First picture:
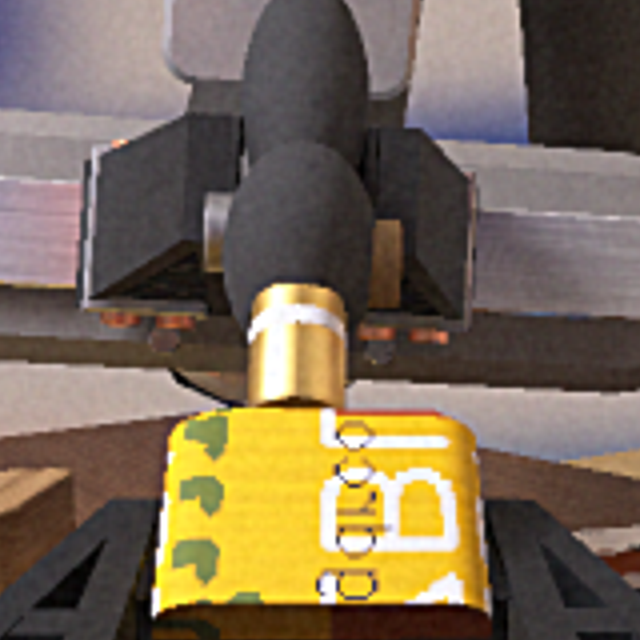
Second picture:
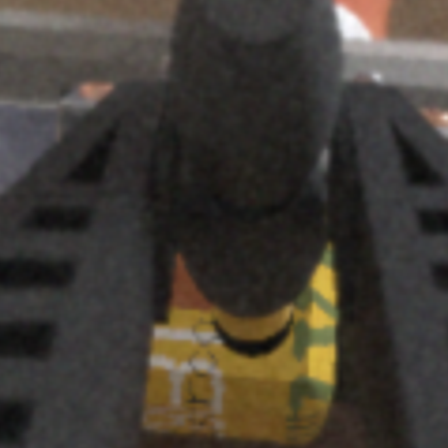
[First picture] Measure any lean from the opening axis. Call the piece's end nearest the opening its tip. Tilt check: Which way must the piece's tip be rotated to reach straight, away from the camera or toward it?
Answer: The tip must be rotated 5° toward the camera.
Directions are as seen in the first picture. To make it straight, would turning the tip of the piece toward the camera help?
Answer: Yes
